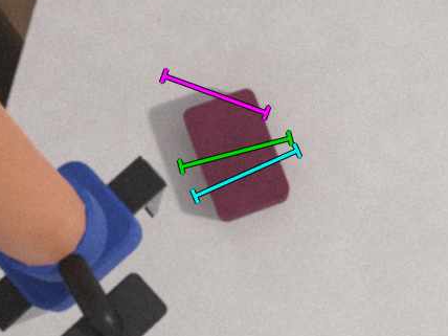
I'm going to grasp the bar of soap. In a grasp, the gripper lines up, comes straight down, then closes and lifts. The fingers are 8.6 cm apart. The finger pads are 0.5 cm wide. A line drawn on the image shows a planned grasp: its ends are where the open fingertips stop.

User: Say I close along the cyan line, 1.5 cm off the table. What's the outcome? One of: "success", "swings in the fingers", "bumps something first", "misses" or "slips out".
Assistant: success
